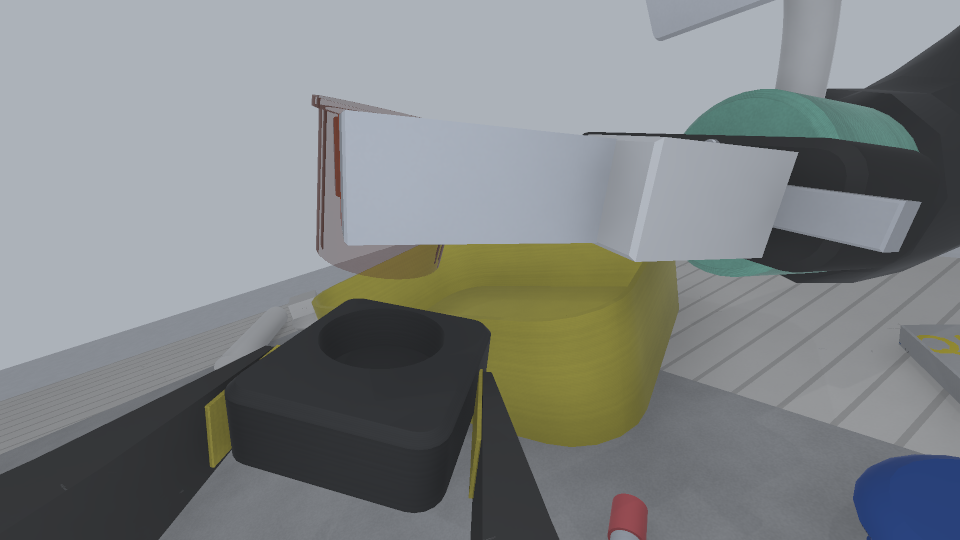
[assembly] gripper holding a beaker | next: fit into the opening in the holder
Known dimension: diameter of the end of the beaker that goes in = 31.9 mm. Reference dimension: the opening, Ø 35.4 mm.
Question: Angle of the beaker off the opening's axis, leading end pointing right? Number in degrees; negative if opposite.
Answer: -7
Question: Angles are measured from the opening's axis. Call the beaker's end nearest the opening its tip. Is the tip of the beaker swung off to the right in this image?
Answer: No.
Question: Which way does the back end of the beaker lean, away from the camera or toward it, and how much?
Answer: Toward the camera, 4 degrees.
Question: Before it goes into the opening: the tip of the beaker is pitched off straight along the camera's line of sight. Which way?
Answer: Away from the lens
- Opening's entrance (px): (383, 334)
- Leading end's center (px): (380, 253)
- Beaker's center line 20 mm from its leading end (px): (391, 178)
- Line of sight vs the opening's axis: 62 degrees
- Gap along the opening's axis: 24.3 mm
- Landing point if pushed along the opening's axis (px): (378, 334)
